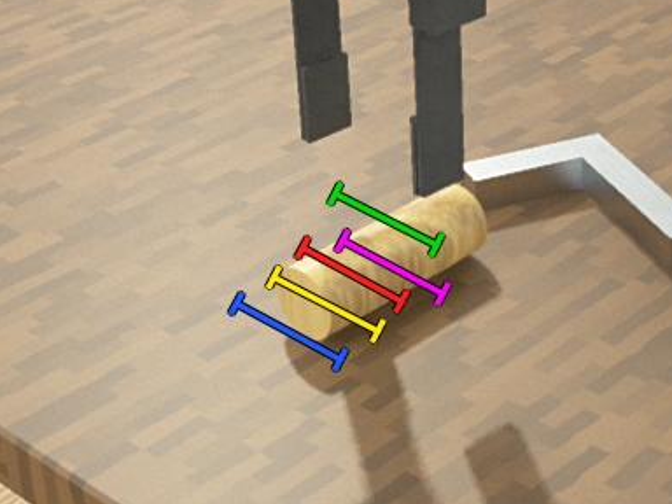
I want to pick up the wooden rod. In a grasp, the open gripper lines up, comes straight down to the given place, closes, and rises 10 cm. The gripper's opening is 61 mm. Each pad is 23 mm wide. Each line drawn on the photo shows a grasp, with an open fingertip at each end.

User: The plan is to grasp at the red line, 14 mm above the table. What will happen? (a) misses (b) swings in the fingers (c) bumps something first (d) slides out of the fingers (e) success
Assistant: e
